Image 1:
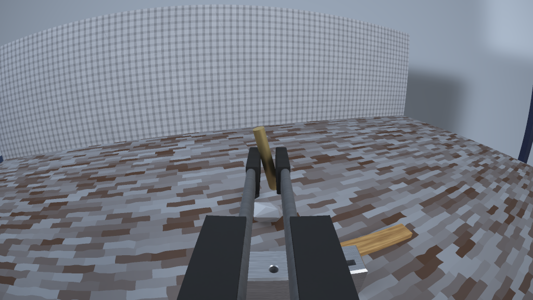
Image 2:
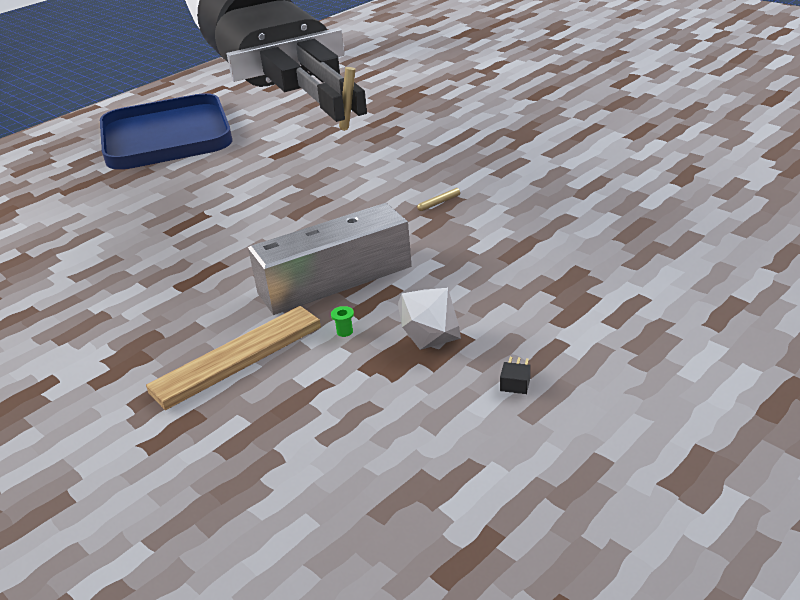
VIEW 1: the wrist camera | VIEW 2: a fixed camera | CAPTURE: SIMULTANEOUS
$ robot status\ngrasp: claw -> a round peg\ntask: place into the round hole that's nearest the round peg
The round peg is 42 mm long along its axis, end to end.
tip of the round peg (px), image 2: (343, 130)
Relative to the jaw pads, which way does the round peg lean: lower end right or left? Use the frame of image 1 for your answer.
right
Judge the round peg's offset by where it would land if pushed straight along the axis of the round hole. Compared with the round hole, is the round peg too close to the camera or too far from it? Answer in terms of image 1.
Too far
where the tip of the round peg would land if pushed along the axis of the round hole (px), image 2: (354, 223)
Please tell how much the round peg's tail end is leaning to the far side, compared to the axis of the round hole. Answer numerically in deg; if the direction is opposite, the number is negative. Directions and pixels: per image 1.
-1
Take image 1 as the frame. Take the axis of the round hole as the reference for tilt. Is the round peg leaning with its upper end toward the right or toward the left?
Its upper end is leaning toward the left.
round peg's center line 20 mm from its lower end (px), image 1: (267, 162)
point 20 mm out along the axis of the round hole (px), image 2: (349, 195)
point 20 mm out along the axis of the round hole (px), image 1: (274, 252)
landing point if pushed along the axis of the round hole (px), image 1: (273, 264)
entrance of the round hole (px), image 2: (352, 220)
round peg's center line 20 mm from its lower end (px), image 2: (346, 101)
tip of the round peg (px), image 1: (275, 189)
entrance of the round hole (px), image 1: (273, 268)
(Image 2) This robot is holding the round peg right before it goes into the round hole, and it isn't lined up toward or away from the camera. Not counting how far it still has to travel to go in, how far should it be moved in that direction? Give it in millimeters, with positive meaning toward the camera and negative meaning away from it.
-5 mm
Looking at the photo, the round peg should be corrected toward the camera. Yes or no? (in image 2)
No
